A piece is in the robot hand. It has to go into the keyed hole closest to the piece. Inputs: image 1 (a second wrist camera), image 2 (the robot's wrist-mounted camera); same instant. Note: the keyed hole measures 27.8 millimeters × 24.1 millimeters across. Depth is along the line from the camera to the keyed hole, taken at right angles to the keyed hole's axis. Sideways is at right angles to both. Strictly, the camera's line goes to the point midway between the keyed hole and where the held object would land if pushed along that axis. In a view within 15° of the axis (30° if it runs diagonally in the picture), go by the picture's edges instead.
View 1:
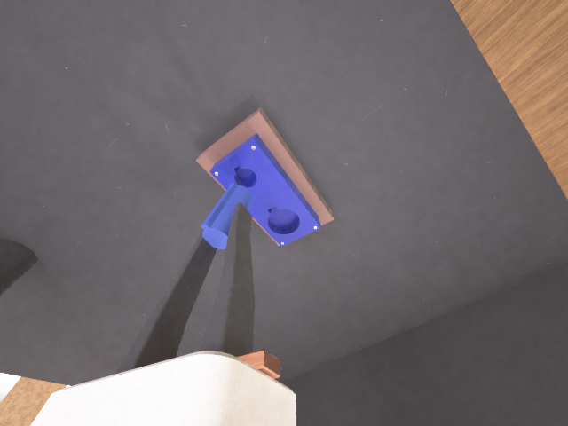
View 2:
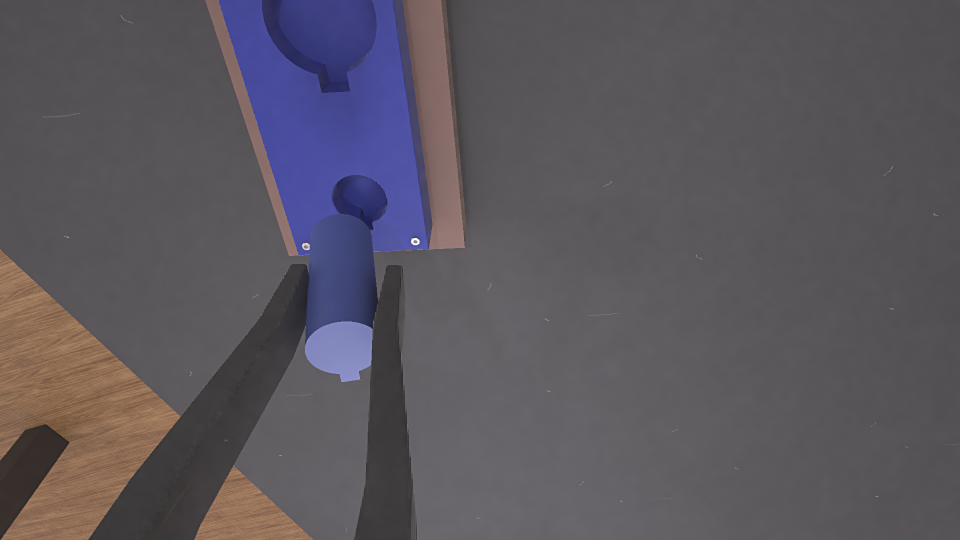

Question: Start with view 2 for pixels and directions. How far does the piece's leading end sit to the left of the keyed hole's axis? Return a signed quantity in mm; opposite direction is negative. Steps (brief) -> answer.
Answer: Tip at (341, 239), keyed hole at (359, 200)
Gap along the axis ≈ 33.4 mm
Pushed straight in, it lands at (357, 197)
Its miss has a component of 3.2 px to the left
Scale that way ≈ 2.34 px/mm
Offset = 3.2 / 2.34 = 1.4 mm
=> 1.4

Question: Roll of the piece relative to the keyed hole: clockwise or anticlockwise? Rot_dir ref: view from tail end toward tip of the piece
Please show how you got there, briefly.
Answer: Across its tip, its midline runs from (310, 242) to (371, 236)
Matched to the keyed hole, that would run from (311, 244) to (371, 234)
So it's rolled about 4° clockwise
=> Clockwise

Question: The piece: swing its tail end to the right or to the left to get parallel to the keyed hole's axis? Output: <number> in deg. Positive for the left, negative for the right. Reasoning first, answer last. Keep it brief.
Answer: Tip at (341, 239)
50 mm back along its center line: (343, 329)
If it were straight, that would be at (308, 325)
The difference has a component of 34.3 px to the right
At about 3.19 px/mm, that's 34.3 / 3.19 = 10.8 mm
Its tail end leans asin(10.8 / 50) = 12° that way, so its tip points to the left
=> 12
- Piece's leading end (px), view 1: (242, 195)
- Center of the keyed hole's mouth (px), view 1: (245, 178)
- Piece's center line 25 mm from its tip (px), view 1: (232, 211)
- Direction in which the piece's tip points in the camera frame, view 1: [0.22, -0.63, 0.74]
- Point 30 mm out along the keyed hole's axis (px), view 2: (345, 237)
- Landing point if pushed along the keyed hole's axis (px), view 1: (247, 179)

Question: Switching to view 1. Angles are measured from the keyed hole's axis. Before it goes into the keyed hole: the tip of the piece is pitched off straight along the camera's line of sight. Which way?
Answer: Toward the lens
